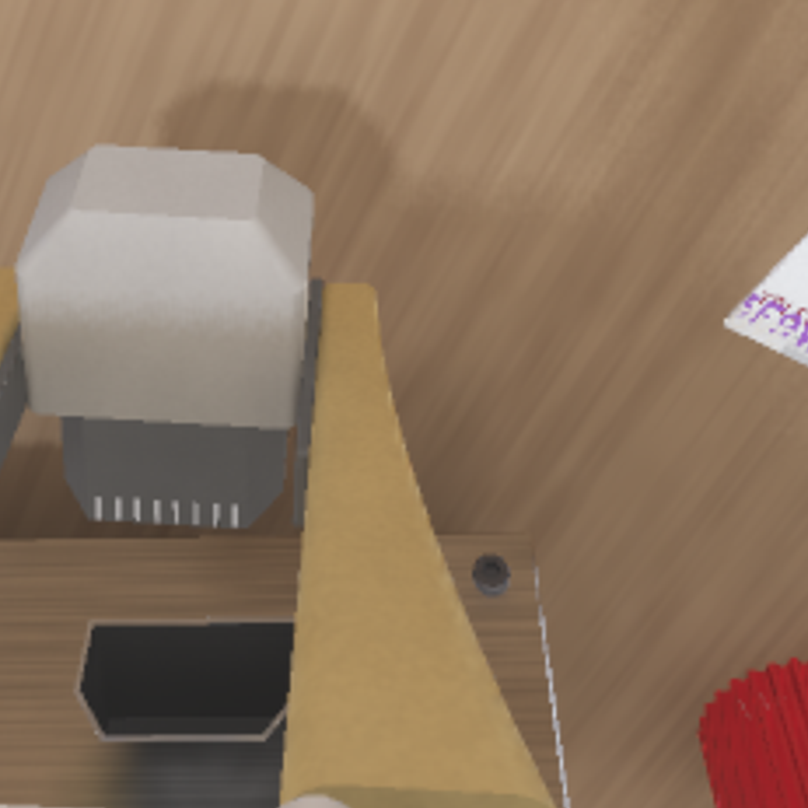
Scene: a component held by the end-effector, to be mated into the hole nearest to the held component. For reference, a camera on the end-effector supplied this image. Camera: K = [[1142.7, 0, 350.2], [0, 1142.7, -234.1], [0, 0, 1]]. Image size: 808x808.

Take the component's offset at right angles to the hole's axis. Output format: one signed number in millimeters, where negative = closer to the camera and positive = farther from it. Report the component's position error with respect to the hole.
7.1
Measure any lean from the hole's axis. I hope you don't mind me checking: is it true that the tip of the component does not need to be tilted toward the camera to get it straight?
No
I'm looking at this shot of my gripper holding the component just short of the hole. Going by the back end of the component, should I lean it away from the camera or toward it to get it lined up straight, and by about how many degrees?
Away from the camera, 3°
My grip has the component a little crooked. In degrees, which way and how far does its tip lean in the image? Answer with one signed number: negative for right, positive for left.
4°
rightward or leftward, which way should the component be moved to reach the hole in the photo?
leftward
